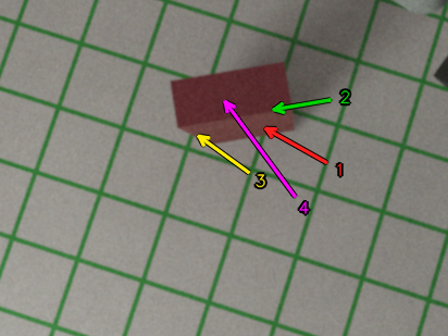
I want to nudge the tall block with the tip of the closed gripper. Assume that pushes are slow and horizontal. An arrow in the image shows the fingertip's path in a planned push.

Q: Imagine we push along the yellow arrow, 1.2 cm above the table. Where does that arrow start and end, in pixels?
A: From (248, 172) to (199, 136)

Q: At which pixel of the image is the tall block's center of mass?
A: (241, 109)

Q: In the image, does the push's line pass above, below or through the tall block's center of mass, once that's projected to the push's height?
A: Below it

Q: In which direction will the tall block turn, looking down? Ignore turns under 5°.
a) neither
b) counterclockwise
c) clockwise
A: c
